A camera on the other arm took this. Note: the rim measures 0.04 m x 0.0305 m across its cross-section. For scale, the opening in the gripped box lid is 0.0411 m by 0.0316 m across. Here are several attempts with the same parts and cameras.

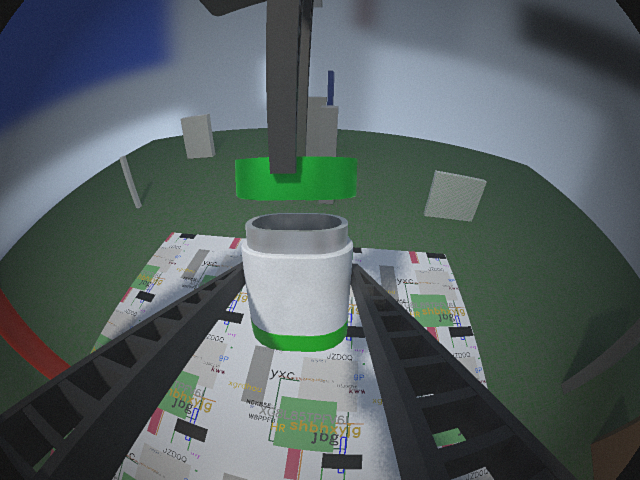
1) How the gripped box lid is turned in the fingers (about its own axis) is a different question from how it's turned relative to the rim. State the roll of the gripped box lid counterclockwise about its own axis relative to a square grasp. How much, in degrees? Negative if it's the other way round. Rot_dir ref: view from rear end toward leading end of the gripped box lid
0
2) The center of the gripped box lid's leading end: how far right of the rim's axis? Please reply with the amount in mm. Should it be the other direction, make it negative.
0
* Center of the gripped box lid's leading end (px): (296, 193)
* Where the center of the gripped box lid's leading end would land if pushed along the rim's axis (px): (296, 220)

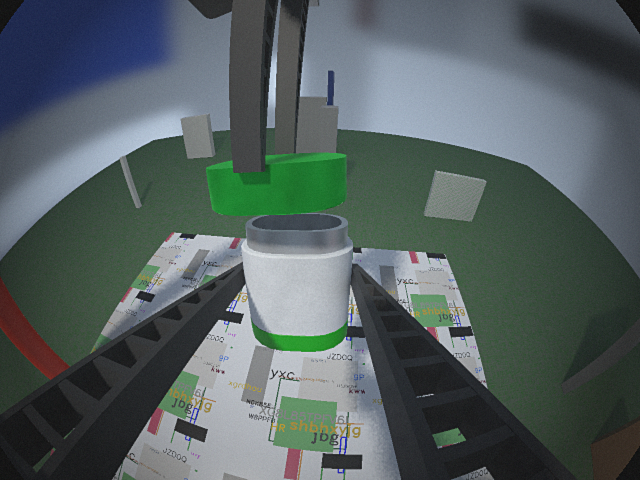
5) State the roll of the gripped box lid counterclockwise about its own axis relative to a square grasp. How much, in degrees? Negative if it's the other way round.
0
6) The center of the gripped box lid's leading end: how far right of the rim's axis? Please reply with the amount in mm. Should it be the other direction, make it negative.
-6
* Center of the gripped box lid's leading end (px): (278, 198)
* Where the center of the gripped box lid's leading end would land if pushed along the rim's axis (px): (279, 228)

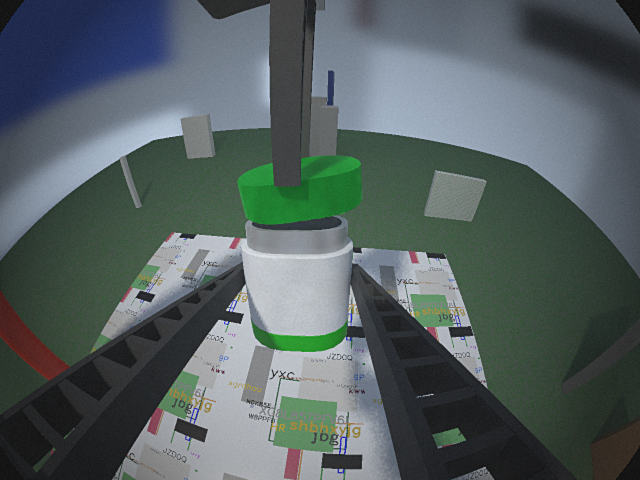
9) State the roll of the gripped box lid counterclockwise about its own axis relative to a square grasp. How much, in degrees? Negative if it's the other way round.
6
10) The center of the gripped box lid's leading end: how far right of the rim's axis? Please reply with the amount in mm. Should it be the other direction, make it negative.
3
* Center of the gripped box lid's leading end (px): (303, 201)
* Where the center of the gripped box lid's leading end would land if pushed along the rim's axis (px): (303, 220)
